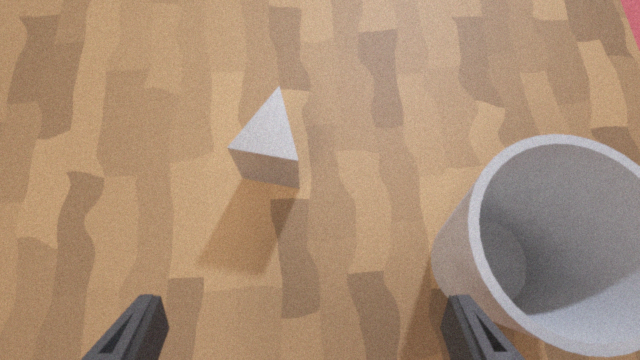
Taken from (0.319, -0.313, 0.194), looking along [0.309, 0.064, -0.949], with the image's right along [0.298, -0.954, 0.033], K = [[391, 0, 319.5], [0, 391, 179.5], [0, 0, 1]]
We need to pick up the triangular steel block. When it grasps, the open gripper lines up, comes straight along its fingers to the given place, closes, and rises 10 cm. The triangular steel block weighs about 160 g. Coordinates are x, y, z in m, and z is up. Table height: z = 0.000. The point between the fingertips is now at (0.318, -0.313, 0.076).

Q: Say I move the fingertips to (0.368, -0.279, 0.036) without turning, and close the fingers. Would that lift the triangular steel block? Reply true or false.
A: false
